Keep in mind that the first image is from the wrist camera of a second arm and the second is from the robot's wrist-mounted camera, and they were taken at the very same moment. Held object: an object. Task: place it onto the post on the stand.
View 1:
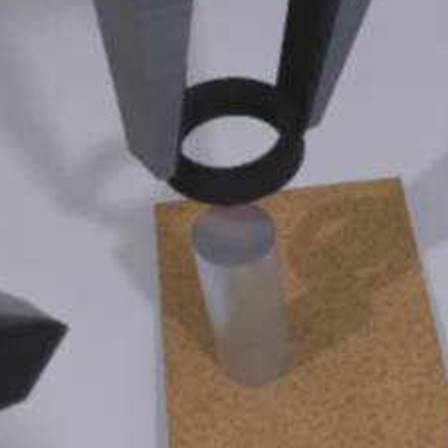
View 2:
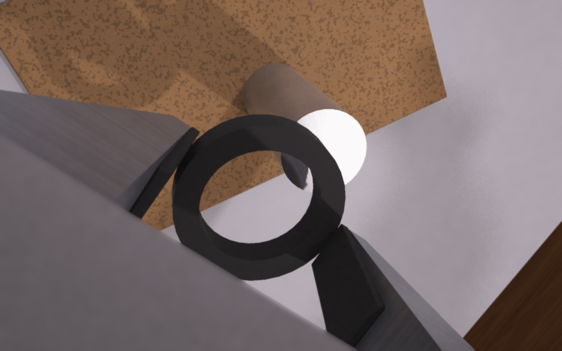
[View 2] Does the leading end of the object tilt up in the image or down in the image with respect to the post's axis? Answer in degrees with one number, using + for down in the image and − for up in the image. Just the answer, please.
-2
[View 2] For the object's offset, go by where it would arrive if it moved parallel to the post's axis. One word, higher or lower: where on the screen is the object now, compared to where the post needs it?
lower
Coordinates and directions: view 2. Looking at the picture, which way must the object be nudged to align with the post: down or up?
Up
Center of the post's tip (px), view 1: [233, 233]
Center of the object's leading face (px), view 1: [231, 152]
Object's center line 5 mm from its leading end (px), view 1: [228, 136]
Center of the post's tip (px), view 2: [324, 152]
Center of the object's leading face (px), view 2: [256, 192]
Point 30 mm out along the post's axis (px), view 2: [368, 203]
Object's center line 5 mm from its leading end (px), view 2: [259, 202]
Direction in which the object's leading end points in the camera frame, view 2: [-0.21, -0.42, 0.89]
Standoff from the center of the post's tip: 9 mm
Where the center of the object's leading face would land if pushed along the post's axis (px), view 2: [249, 178]
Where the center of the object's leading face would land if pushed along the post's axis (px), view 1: [235, 176]
